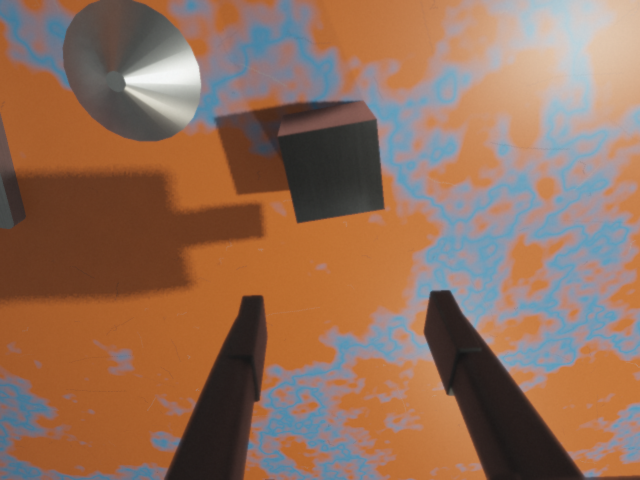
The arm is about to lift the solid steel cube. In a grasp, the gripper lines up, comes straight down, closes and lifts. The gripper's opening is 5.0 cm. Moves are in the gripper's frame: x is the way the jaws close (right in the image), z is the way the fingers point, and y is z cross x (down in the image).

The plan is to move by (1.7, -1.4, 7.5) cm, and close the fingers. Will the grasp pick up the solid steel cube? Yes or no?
No

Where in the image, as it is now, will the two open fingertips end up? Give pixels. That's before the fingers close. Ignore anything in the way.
(315, 182) and (422, 180)

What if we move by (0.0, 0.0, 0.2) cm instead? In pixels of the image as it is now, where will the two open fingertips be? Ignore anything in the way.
(266, 312) and (424, 307)

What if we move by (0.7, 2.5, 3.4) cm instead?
(294, 307) and (412, 303)

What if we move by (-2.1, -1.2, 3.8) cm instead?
(218, 226) and (349, 223)

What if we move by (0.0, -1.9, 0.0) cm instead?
(260, 265) and (434, 260)
